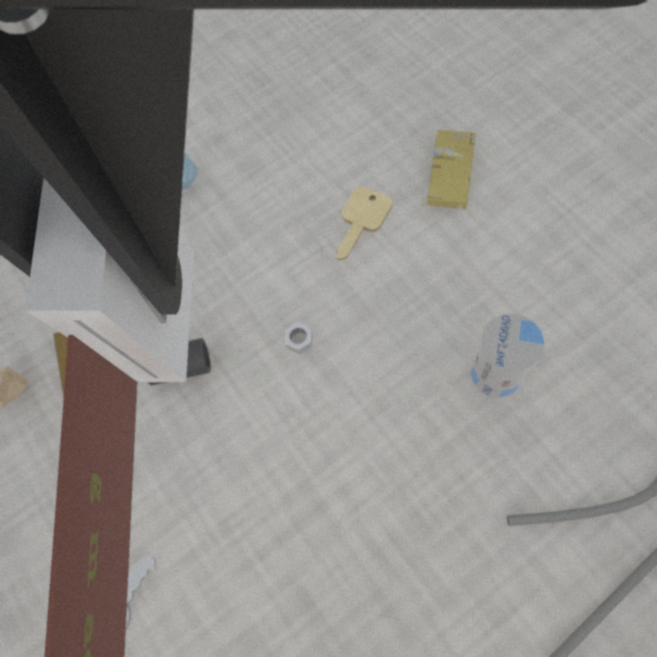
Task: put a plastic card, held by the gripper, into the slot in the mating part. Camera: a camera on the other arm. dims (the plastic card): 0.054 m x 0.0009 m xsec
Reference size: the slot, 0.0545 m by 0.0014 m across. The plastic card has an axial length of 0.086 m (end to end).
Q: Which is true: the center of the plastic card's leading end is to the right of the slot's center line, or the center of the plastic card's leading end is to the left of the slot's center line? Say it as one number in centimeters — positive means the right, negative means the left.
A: -0.28

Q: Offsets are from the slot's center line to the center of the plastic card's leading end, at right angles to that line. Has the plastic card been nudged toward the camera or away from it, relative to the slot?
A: Toward it

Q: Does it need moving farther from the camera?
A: Yes.

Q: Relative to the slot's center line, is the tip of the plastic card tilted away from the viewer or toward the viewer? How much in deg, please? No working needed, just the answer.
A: toward, 1.5°

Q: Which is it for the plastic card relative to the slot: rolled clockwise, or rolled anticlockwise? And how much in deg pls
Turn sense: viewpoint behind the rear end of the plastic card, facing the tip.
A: clockwise, 5.3°

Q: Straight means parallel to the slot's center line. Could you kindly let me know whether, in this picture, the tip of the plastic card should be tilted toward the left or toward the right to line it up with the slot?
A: The tip should be tilted toward the right.

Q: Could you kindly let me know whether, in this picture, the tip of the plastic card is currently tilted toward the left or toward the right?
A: The tip is tilted toward the left.
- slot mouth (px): (124, 354)
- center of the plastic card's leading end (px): (109, 362)
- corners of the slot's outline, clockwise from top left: (74, 321), (81, 321), (158, 377), (153, 377)
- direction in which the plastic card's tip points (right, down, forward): [-0.02, -0.97, 0.23]
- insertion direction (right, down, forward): [0.00, -0.96, 0.27]
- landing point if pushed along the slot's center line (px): (110, 351)
